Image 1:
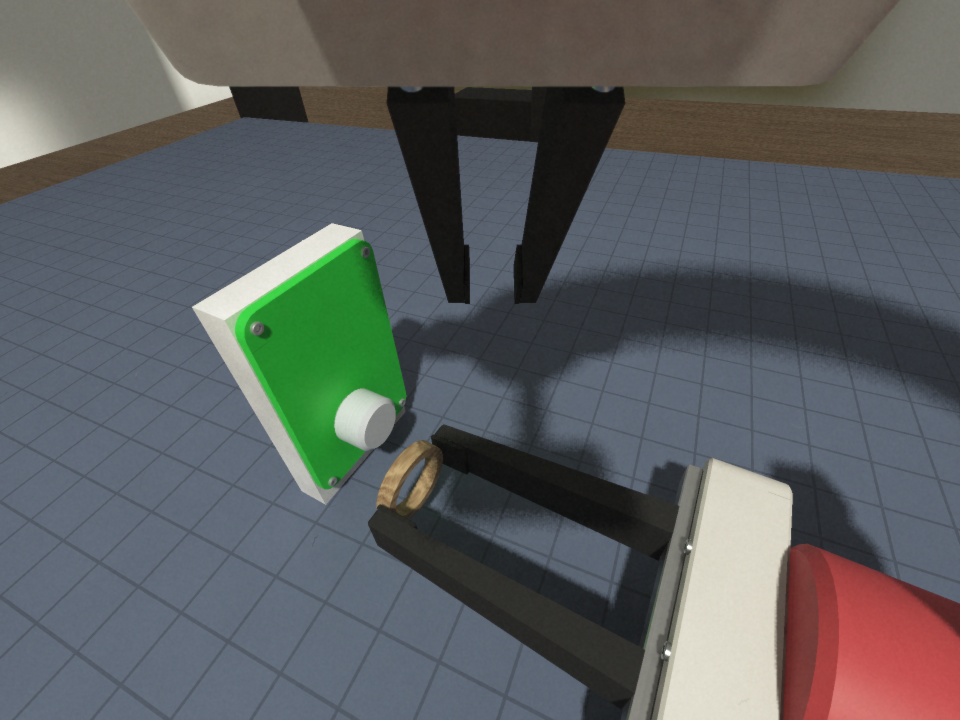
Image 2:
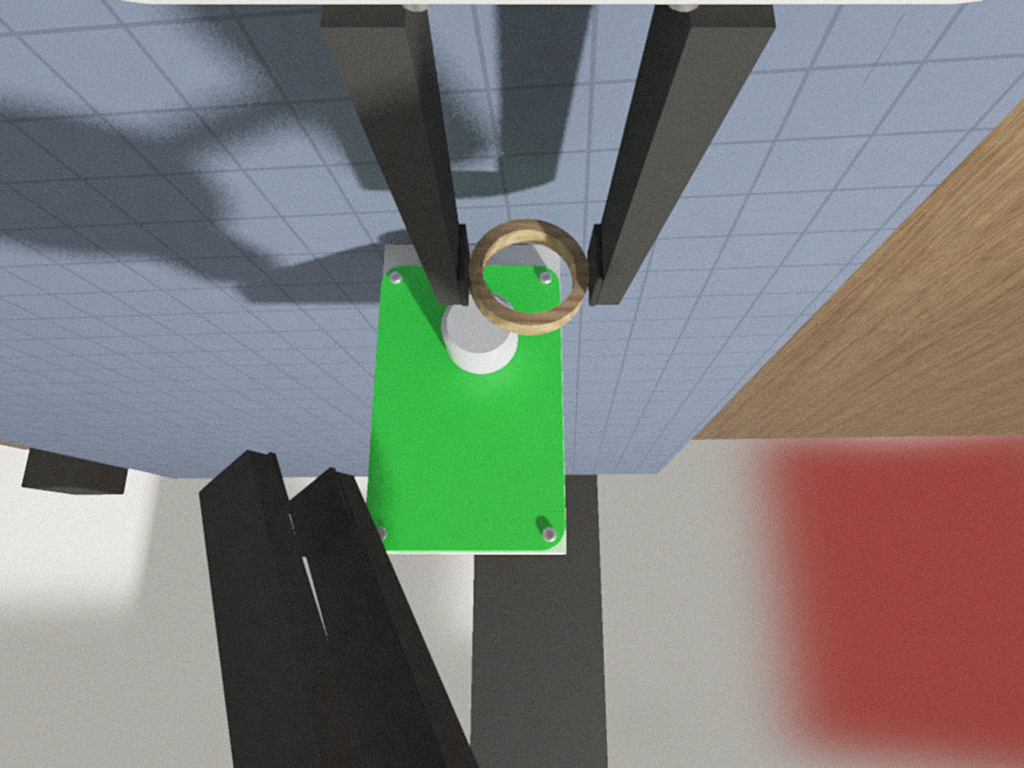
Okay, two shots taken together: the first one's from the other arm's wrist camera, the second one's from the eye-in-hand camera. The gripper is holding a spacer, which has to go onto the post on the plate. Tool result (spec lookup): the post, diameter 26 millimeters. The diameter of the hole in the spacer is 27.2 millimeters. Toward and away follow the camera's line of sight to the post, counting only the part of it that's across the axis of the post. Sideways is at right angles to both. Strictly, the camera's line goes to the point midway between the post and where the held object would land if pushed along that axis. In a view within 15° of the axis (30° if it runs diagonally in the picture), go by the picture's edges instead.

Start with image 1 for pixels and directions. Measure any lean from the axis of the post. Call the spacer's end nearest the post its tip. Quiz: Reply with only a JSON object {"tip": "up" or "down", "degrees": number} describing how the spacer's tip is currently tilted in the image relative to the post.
{"tip": "up", "degrees": 5}

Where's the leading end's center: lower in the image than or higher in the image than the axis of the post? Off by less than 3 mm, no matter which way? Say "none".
Lower

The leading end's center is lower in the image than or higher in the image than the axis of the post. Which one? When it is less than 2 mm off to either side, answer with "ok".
Lower

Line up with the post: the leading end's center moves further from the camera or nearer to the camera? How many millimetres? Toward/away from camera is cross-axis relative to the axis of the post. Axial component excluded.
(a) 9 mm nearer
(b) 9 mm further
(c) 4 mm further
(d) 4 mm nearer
c

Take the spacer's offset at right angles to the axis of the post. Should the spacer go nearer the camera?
No
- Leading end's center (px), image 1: [405, 477]
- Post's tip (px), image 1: [380, 426]
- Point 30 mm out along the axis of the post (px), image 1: [435, 450]
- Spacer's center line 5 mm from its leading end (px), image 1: [414, 483]
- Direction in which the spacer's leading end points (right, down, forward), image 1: [-0.84, -0.37, 0.39]
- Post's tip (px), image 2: [479, 322]
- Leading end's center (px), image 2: [527, 281]
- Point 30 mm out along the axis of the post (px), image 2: [474, 283]
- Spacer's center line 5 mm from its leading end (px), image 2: [529, 273]
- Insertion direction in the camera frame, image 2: [0.00, 0.28, 0.96]
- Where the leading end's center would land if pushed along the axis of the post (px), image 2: [525, 313]
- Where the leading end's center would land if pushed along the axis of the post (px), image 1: [360, 455]

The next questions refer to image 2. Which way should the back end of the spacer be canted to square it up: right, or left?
It should be canted left.
